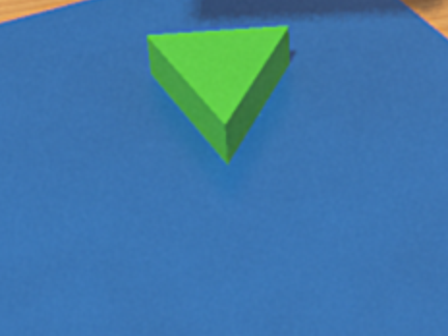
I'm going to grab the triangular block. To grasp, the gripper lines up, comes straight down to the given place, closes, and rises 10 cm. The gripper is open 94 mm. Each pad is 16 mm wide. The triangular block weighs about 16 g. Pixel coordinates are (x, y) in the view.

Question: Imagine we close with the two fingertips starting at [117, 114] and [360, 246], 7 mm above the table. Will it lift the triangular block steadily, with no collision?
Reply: No
